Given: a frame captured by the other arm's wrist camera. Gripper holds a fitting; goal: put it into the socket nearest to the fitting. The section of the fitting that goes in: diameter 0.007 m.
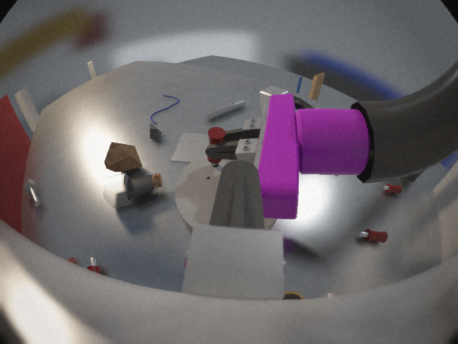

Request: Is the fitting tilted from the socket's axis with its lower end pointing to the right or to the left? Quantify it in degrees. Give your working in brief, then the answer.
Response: Lower end at x=214, y=163
30 mm back along its center line: x=215, y=145
If it were straight, that would be at x=213, y=142
The difference has a component of 2.3 px to the right
At about 1.01 px/mm, that's 2.3 / 1.01 = 2.3 mm
Its top leans asin(2.3 / 30) = 4° that way, so its lower end points to the left
Answer: Left, 4 degrees
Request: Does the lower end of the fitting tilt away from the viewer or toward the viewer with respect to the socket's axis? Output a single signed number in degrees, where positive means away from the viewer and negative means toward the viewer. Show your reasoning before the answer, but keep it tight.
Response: If it were straight, the fitting would be seen about 45° from end-on
It's seen about 37° from end-on
Its top leans 45 - 37 = 8° toward the viewer, so its lower end points away from the viewer
Answer: 8
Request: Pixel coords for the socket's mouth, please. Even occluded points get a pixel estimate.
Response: x=215, y=164
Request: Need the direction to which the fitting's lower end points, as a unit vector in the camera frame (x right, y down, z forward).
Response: [-0.12, 0.54, 0.83]
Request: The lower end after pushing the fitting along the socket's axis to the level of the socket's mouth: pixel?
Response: x=214, y=165
